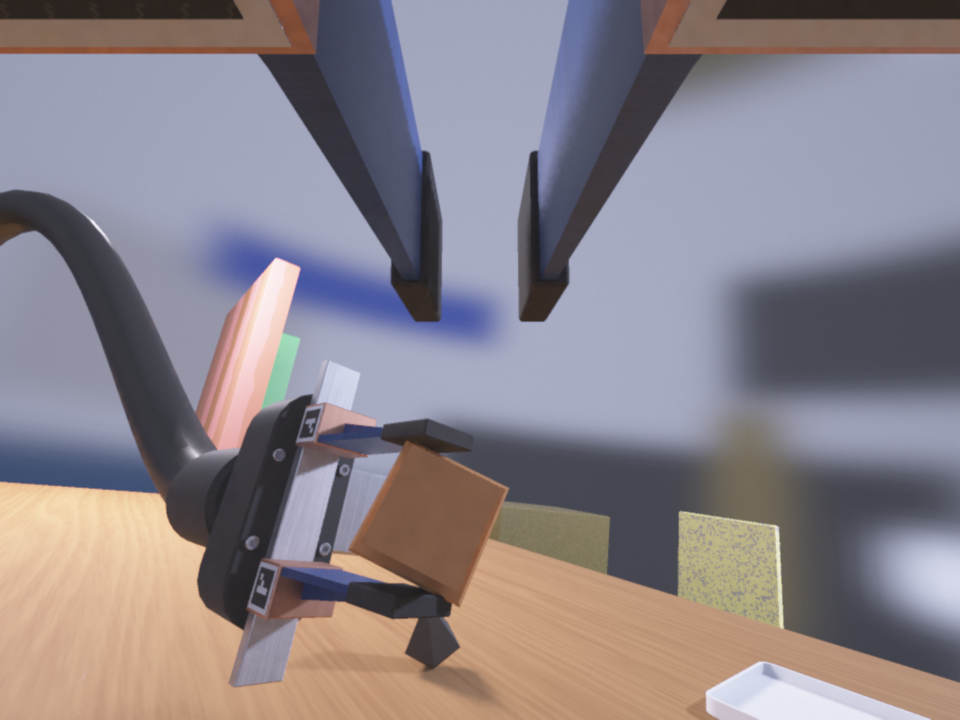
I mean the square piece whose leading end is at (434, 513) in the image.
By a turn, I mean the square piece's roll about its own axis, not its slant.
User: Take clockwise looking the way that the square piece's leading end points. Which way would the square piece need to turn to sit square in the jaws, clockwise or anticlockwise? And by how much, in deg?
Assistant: 18° clockwise
